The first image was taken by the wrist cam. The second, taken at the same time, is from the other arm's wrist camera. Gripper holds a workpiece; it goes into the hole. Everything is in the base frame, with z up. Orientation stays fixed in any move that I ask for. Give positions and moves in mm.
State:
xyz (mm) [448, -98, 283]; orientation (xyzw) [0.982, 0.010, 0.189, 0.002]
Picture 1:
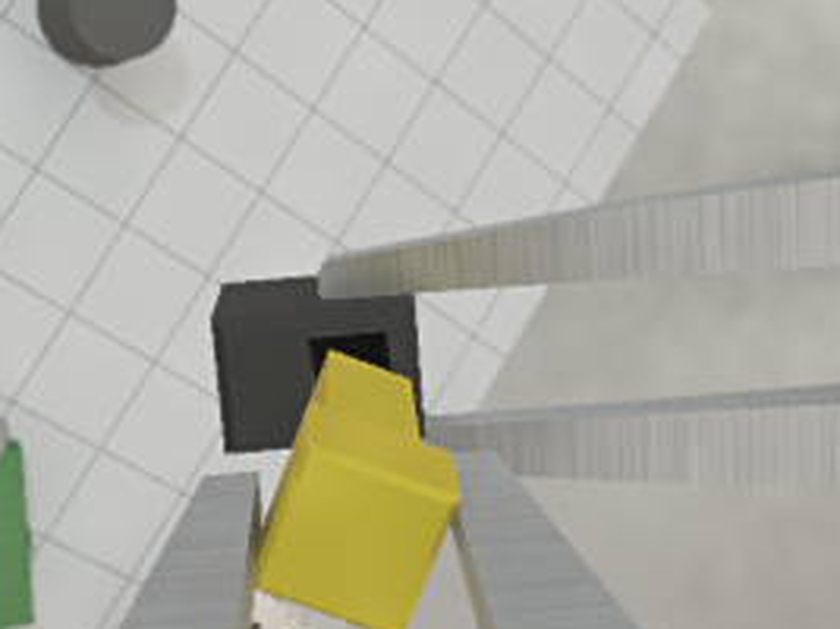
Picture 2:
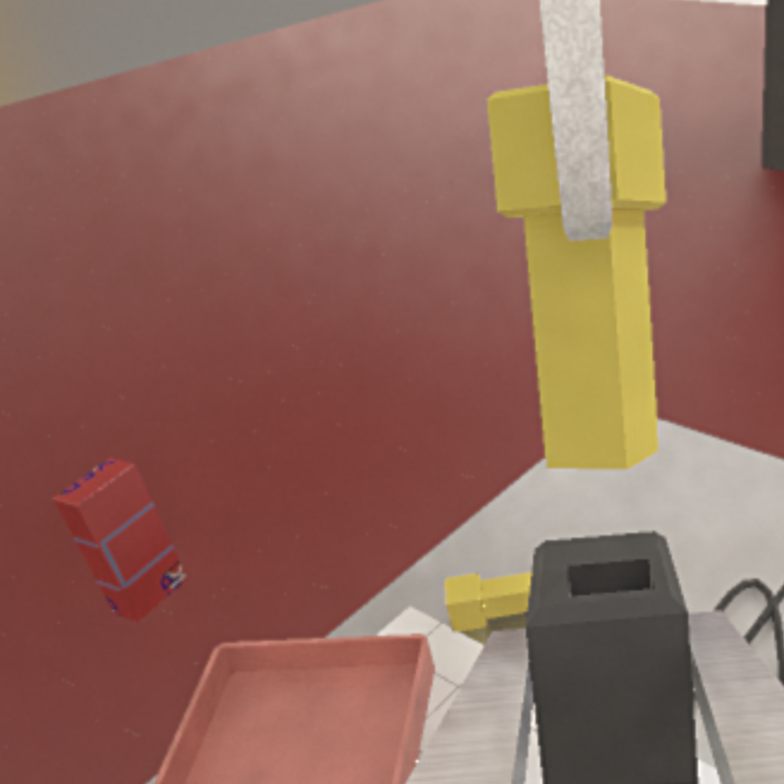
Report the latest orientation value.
[0.982, 0.010, 0.189, 0.002]

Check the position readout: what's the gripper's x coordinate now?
448 mm
